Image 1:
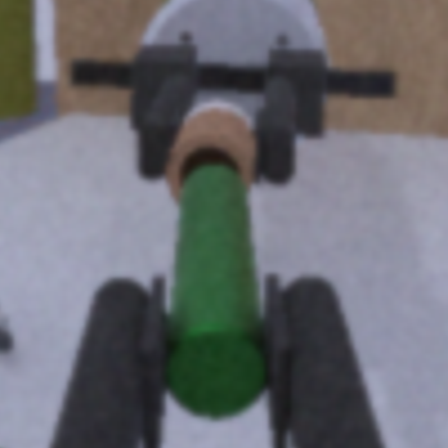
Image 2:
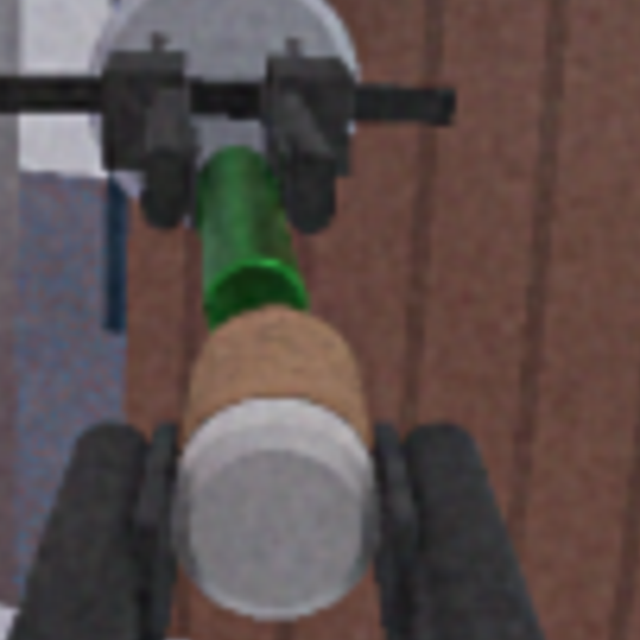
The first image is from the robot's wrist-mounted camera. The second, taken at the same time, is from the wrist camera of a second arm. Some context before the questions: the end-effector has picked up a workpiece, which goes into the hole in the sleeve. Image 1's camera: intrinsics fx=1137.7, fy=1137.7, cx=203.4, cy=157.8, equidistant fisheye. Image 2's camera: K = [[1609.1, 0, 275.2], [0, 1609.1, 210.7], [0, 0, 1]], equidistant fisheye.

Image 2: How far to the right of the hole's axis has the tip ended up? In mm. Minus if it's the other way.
-2.6
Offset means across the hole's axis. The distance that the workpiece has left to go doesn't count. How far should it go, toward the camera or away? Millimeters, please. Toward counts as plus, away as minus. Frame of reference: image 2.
-2.5 mm
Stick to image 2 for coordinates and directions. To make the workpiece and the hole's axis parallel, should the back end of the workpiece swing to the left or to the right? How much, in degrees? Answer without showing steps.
3 deg right
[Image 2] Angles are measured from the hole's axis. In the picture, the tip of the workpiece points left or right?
right
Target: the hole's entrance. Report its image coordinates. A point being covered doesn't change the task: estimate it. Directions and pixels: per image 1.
x=209, y=177
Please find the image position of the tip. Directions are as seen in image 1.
x=214, y=197
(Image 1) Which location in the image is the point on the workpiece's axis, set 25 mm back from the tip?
x=214, y=232
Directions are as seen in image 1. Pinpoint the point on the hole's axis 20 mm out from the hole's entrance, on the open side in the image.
x=203, y=200
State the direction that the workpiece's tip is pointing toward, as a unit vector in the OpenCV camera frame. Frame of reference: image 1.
[0.01, -0.22, 0.97]
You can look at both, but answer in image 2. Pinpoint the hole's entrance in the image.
x=275, y=389
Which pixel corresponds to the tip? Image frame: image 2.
x=256, y=310
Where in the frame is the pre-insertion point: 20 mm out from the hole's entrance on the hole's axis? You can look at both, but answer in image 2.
x=275, y=342
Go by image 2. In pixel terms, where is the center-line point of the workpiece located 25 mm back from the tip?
x=249, y=264
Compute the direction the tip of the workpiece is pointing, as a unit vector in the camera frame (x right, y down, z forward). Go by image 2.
[0.05, 0.21, -0.98]
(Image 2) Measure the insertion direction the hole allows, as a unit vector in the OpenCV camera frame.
[0.00, 0.20, -0.98]
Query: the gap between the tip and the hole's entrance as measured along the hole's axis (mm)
26.4
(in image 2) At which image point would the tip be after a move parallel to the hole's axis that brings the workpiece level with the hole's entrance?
x=253, y=368
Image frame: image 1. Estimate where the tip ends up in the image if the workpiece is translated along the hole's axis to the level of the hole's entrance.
x=220, y=166
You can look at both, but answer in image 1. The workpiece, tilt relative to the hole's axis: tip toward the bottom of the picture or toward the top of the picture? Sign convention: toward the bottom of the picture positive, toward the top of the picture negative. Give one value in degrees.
1
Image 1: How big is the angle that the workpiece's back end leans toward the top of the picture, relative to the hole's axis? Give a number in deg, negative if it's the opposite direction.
1
